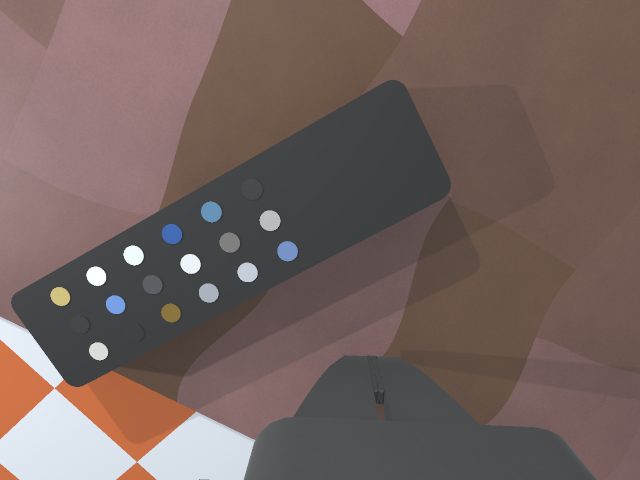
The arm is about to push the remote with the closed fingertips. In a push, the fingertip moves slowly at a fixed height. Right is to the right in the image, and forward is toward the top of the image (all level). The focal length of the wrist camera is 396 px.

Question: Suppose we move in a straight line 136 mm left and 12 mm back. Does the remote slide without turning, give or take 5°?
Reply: Yes.
